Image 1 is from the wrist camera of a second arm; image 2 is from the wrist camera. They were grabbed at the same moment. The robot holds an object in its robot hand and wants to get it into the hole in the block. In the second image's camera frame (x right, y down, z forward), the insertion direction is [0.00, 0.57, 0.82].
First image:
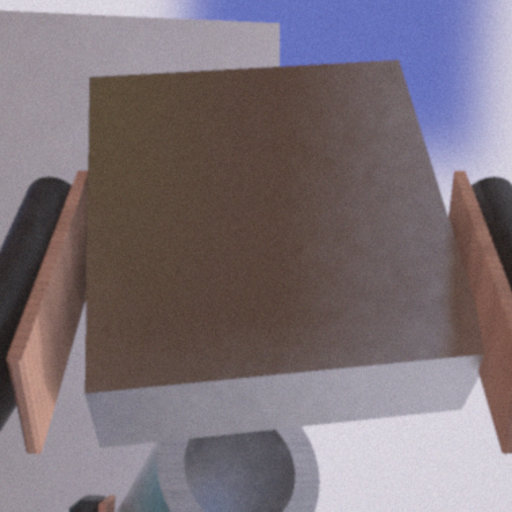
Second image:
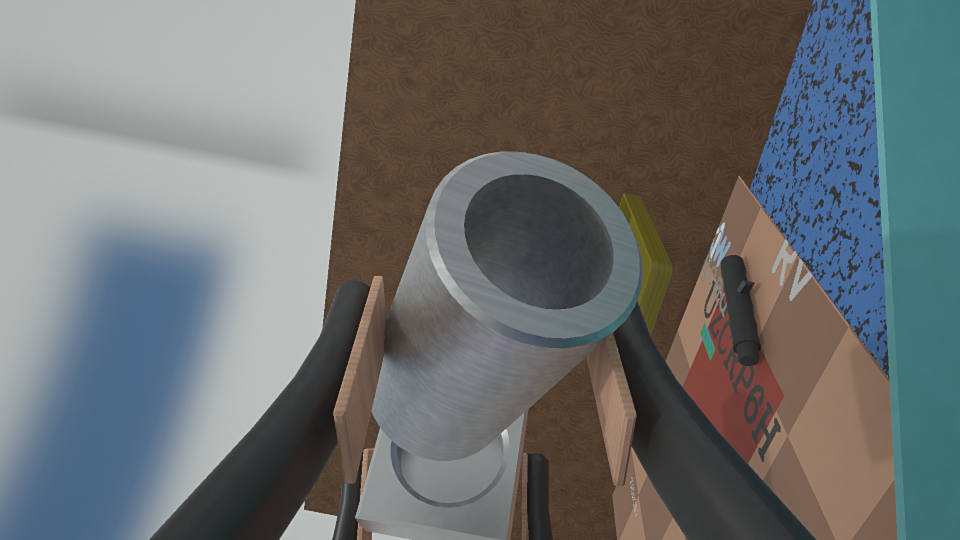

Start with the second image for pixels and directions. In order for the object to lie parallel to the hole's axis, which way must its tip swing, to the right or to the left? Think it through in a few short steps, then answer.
Tip at [440, 385]
50 mm back along its center line: [503, 292]
If it were straight, that would be at [426, 270]
The difference has a component of 74.0 px to the right
At about 5.46 px/mm, that's 74.0 / 5.46 = 13.6 mm
Its tail end leans asin(13.6 / 50) = 16° that way, so its tip points to the left
Answer: right

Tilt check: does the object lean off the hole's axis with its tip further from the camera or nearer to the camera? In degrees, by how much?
further, 7°

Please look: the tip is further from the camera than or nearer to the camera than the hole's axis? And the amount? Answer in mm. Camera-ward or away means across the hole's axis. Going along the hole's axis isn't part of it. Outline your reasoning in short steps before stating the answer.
The second image: tip at [440, 385], hole at [450, 446]
The first image: tip at [240, 467], hole at [258, 260]
Let g be the gap along the axis, d the offset away from the second image's camera, and s the offset to the right in the second image
s ≈ -0.5 mm
In the second image it looks 14.6 mm out along the axis: 0.34 g + 0.94 d = 14.6
In the first image it looks 44.2 mm out along the axis: 0.54 g - 0.83 d - 0.13 s = 44.2
Solving: g = 67.9 mm, d = -9.0 mm
Answer: nearer, 9.0 mm
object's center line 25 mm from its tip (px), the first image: [208, 509]
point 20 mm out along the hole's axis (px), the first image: [254, 321]
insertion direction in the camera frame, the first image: [0.05, -0.64, -0.76]
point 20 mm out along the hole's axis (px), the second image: [447, 424]
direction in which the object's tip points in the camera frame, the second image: [-0.28, 0.49, 0.82]
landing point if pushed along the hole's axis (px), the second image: [452, 472]
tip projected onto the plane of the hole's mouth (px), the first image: [249, 309]

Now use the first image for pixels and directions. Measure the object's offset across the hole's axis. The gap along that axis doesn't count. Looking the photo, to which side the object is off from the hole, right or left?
Left

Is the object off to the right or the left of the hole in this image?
The left
